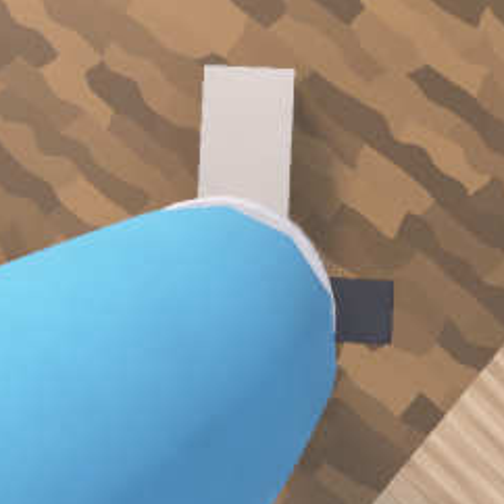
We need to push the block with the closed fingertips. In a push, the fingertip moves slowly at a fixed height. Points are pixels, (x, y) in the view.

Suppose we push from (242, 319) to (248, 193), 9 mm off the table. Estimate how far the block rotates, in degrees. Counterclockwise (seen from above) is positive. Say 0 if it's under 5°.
0

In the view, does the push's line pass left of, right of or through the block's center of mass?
Through it

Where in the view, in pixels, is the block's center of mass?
(247, 145)
